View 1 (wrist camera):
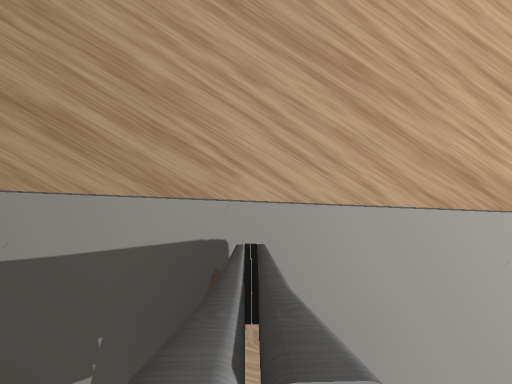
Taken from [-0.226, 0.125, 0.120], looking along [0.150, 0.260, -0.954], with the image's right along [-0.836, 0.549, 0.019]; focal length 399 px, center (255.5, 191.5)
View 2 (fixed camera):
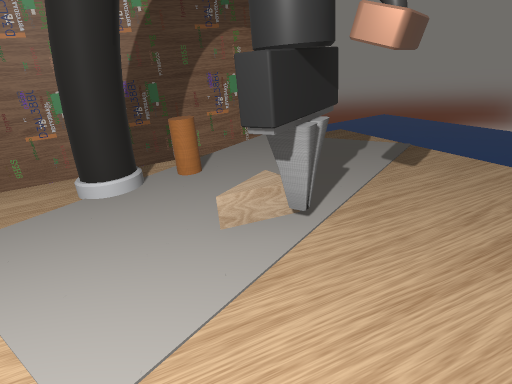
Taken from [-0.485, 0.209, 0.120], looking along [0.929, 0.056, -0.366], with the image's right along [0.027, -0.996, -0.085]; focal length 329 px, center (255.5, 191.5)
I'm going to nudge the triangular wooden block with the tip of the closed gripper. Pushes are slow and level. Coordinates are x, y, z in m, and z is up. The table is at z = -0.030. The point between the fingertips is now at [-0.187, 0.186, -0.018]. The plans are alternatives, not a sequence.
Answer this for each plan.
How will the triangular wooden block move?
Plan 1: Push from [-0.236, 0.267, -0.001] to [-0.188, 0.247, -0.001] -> It slides, and turns clockwise by about 20° (seen from above).
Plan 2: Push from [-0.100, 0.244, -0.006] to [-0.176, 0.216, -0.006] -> It slides, and turns clockwise by about 30° (seen from above).
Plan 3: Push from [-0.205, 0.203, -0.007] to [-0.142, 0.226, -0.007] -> It slides, and turns counterclockwise by about 40° (seen from above).
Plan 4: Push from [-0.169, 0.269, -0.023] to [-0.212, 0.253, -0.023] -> It slides, and turns counterclockwise by about 30° (seen from above).
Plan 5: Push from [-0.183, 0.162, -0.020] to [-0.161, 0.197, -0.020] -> It slides, and turns counterclockwise by about 20° (seen from above).
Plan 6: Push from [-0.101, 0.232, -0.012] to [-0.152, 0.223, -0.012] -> It slides, and turns clockwise by about 25° (seen from above).
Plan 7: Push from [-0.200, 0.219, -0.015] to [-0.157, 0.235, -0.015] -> It slides, and turns clockwise by about 55° (seen from above).
